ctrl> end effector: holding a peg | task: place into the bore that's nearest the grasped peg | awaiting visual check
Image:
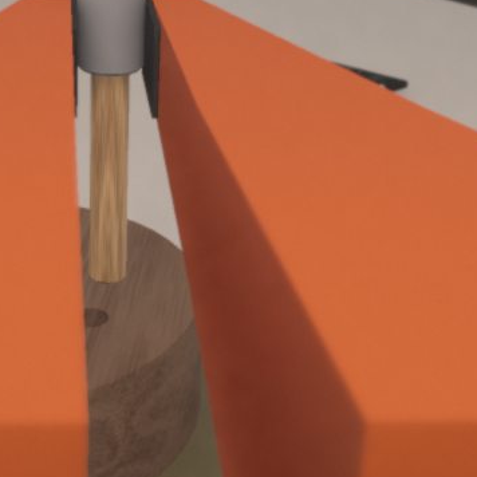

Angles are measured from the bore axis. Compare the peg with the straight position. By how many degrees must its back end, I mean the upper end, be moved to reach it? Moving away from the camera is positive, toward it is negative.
+3°
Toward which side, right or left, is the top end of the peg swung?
right
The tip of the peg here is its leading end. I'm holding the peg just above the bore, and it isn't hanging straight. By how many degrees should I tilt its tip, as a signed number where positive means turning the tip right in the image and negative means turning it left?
2°
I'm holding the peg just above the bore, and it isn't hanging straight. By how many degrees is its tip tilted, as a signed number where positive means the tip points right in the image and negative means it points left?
-2°
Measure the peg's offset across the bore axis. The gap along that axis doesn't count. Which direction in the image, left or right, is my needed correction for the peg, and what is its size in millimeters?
Left, 3 mm
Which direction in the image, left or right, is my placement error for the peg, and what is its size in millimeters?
Right, 3 mm
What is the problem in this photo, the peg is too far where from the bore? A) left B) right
B
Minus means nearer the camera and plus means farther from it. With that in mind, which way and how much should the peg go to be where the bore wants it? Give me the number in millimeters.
+1 mm
